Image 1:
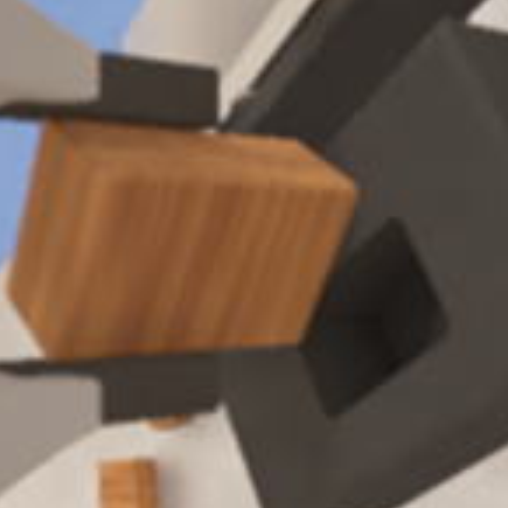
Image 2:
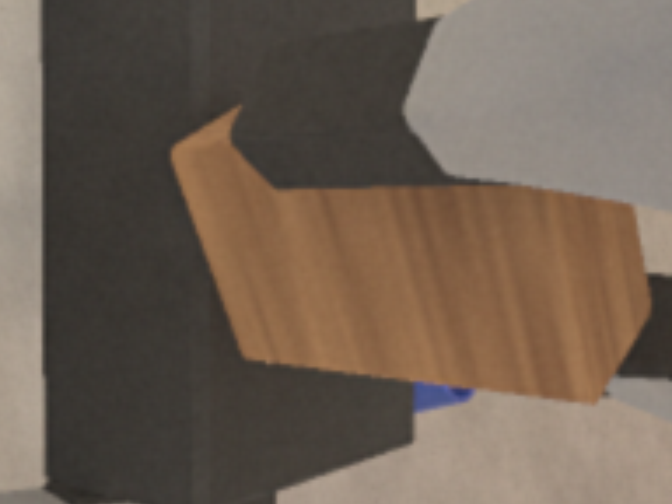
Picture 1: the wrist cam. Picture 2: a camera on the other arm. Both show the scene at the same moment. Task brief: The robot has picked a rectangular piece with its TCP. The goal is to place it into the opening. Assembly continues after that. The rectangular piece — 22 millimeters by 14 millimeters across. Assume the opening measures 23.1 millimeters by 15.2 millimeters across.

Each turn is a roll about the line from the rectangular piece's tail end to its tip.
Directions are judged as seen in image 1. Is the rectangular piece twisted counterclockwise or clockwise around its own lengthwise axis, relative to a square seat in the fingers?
clockwise
